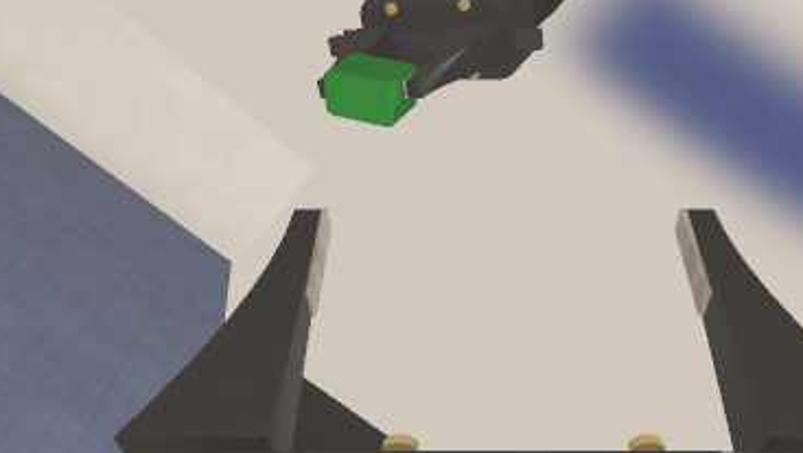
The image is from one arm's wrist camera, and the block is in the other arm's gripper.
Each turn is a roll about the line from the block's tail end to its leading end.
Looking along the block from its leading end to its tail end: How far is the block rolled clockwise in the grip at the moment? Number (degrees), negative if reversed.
12
